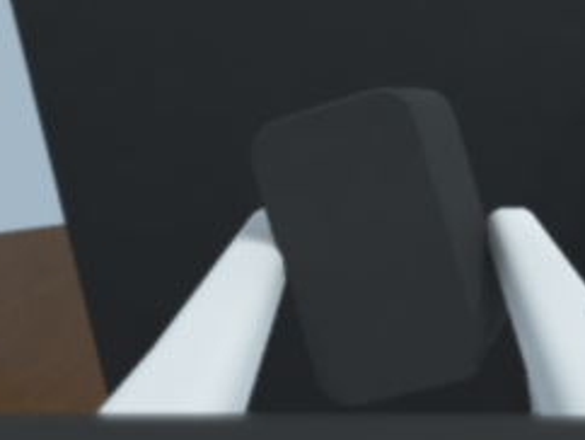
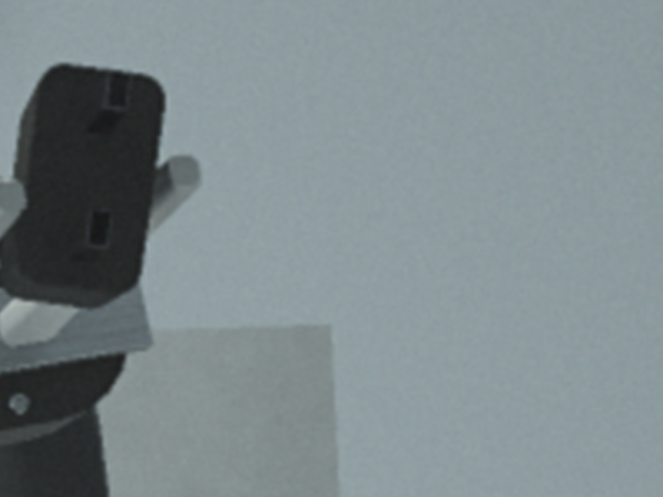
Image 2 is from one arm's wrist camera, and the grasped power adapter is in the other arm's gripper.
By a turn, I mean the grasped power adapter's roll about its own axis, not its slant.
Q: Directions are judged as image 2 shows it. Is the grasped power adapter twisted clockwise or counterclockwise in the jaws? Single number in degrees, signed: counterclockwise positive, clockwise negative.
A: -17.2

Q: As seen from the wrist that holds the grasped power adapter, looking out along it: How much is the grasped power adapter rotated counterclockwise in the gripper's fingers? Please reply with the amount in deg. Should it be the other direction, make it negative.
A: 17.2

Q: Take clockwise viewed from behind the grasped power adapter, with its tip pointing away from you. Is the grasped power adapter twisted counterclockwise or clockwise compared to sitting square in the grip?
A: counterclockwise

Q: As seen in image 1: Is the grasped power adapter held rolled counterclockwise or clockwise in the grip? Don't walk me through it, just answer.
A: counterclockwise
